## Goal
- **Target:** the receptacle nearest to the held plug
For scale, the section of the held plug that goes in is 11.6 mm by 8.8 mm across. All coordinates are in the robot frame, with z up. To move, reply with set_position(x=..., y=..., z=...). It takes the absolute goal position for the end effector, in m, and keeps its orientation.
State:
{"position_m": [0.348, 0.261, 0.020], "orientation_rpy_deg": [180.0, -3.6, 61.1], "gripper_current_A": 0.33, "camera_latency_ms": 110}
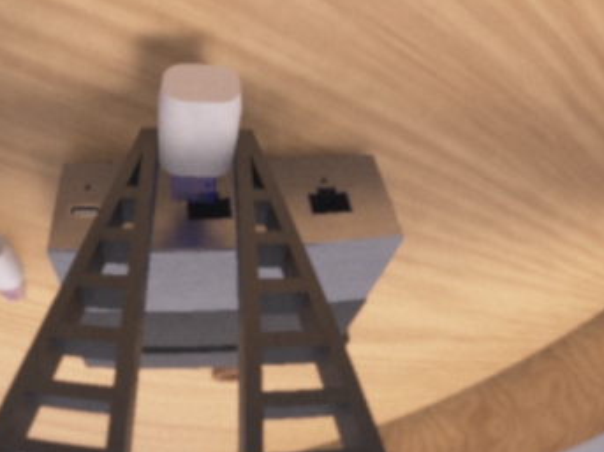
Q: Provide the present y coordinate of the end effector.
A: 0.261
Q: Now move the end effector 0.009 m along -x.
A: set_position(x=0.339, y=0.261, z=0.020)
